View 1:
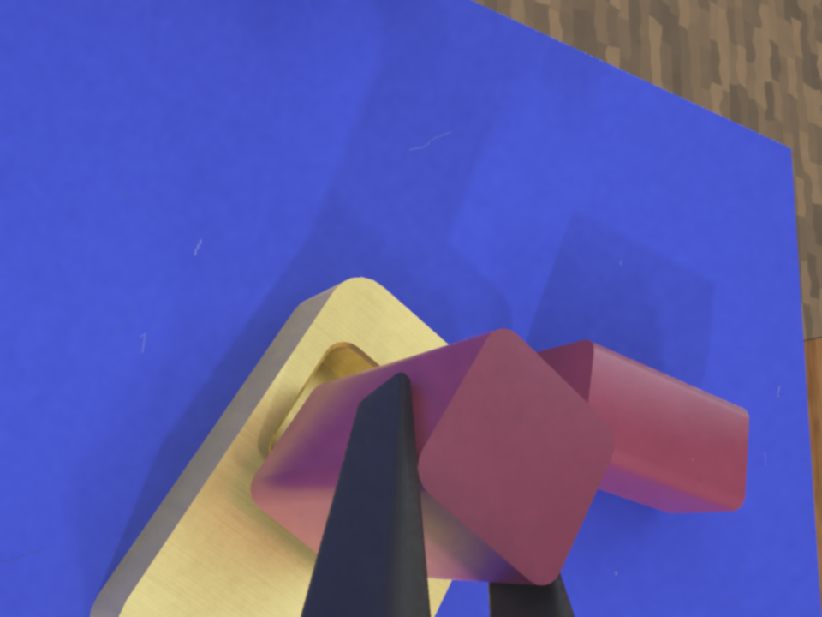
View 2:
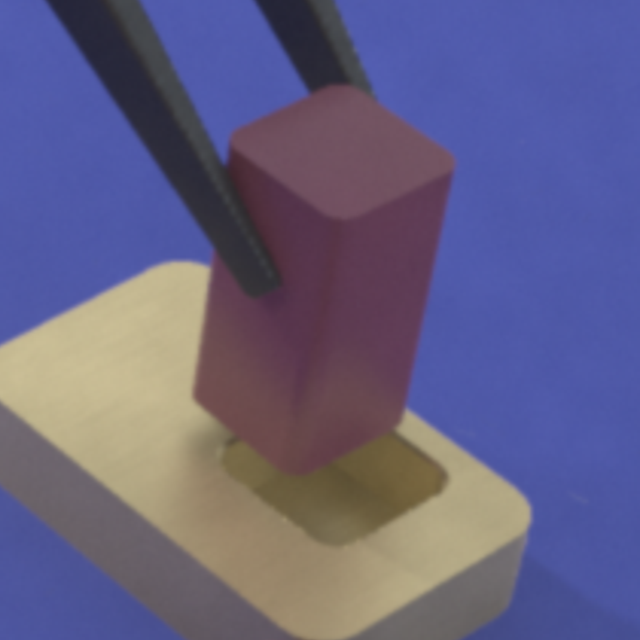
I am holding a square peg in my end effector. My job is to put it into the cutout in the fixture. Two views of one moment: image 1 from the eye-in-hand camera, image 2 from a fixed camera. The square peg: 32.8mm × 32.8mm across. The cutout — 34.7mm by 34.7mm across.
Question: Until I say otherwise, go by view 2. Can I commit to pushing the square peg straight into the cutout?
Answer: Not yet. Move the square peg 9 mm right and 9 mm toward the camera. Then push it straight in.
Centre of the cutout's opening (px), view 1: [357, 437]
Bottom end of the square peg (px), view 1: [338, 476]
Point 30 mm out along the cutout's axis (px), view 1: [427, 423]
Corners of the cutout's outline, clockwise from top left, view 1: [340, 336], [440, 421], [376, 541], [263, 454]
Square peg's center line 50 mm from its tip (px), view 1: [469, 460]
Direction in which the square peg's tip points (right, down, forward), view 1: [-0.54, 0.21, 0.82]
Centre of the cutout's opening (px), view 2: [332, 467]
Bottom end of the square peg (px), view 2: [296, 405]
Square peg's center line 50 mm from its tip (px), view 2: [330, 212]
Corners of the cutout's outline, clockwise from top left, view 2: [209, 454], [331, 387], [456, 479], [333, 551]
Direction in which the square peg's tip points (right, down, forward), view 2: [0.01, 0.76, 0.65]
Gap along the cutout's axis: 6 mm
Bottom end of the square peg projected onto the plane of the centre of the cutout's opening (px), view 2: [292, 428]
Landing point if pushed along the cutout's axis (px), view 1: [325, 478]

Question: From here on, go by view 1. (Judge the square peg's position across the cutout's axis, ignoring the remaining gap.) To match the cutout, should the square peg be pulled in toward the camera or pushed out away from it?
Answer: Pushed out

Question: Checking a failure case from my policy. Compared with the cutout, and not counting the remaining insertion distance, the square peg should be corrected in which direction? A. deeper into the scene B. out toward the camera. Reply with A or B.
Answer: A
